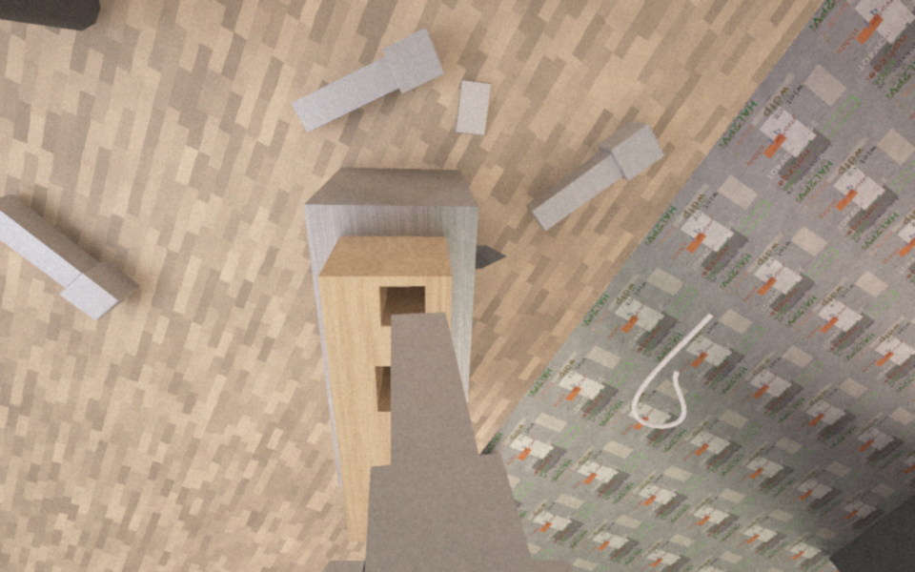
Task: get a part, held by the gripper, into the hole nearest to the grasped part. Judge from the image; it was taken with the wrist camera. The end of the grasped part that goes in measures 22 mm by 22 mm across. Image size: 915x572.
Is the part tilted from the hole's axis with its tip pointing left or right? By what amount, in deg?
Left, 4°
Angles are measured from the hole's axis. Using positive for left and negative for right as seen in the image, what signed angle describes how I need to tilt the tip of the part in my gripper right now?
-4°
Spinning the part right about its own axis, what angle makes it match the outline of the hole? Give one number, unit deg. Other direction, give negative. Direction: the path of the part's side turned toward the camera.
1
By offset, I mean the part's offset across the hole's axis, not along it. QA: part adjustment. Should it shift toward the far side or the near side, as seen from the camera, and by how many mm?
Far side, 6.6 mm
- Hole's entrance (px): [403, 307]
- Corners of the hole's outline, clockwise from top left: [379, 286], [425, 286], [425, 326], [381, 326]
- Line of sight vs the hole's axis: 28°
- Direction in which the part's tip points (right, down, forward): [-0.14, -0.43, 0.89]
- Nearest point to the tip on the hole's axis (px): [399, 347]
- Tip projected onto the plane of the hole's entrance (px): [419, 296]
